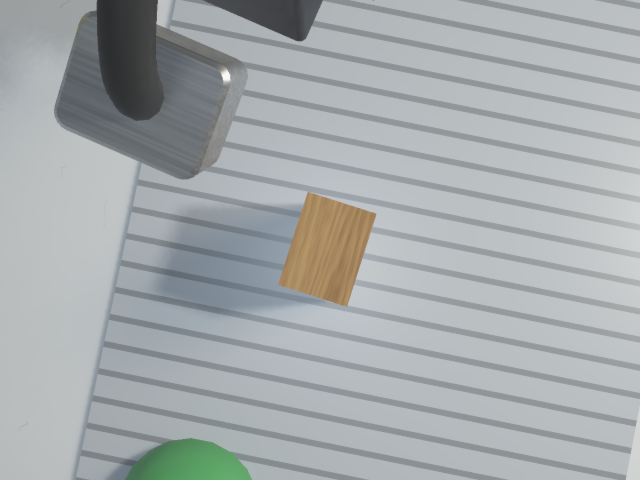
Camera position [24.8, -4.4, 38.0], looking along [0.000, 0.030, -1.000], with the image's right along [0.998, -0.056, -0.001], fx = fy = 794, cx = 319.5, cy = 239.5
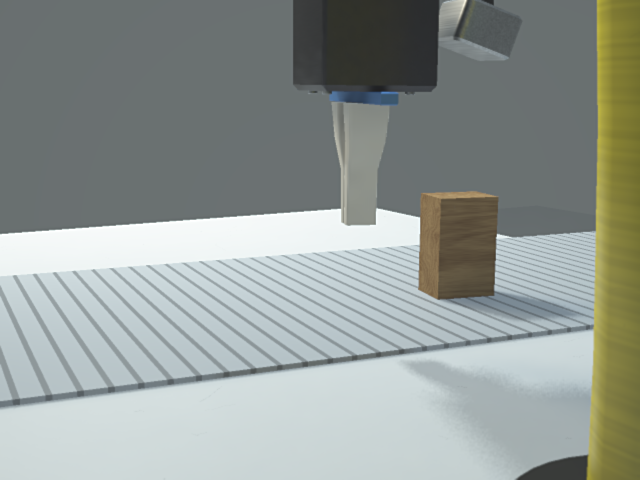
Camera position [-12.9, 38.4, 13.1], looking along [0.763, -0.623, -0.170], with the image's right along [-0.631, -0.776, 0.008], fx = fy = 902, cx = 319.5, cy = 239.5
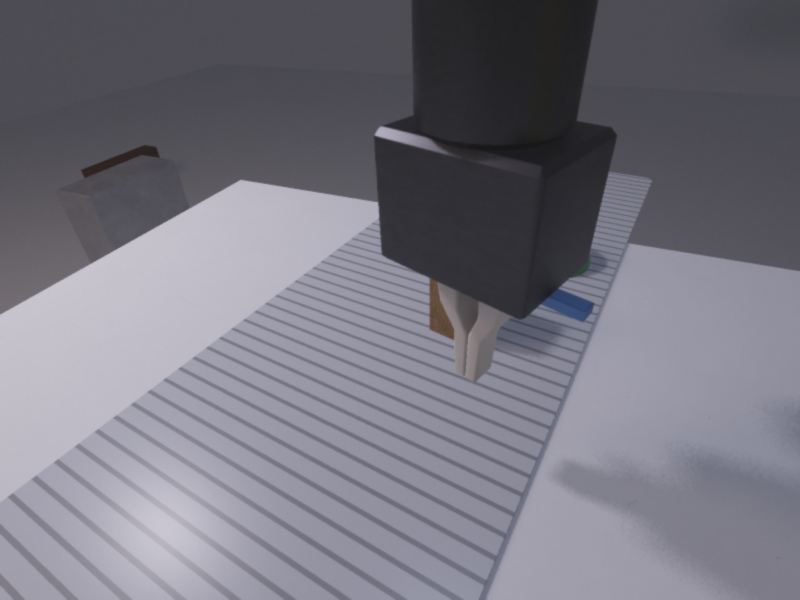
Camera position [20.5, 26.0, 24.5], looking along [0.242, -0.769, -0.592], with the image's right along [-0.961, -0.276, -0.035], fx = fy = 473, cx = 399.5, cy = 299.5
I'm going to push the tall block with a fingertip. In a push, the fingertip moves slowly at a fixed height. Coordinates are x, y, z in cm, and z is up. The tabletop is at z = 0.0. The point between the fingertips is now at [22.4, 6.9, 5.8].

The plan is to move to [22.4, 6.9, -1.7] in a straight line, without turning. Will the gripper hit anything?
Yes
